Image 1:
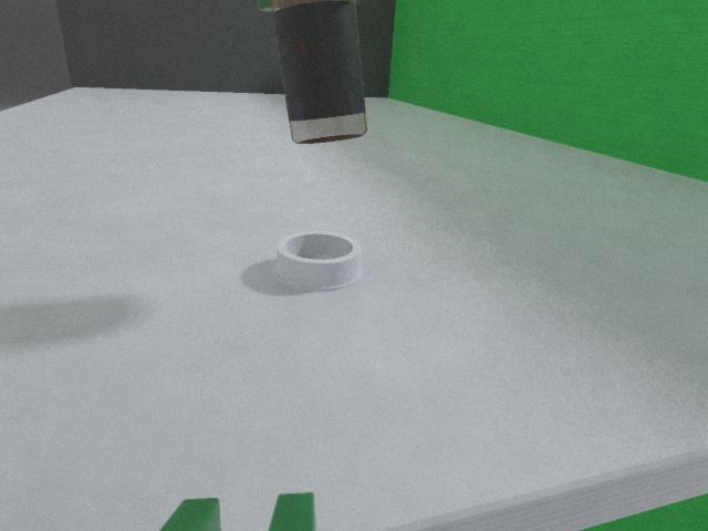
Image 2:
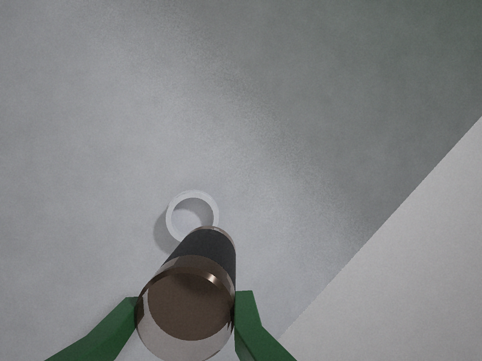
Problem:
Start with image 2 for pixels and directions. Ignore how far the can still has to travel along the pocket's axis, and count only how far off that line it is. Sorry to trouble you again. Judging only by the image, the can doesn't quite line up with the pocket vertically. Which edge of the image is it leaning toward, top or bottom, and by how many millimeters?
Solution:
Bottom, 14.1 mm
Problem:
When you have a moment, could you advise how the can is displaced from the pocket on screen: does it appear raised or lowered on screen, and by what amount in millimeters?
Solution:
Lowered, 14.1 mm
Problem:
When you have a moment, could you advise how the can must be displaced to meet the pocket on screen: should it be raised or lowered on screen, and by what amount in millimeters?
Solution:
Raised, 14.1 mm
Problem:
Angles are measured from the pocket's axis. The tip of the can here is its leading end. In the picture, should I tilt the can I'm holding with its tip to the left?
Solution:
Yes
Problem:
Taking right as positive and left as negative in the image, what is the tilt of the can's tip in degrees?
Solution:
10.3°
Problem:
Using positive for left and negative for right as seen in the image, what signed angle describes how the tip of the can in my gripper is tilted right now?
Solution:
-10.3°
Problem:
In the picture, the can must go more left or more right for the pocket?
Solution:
More left
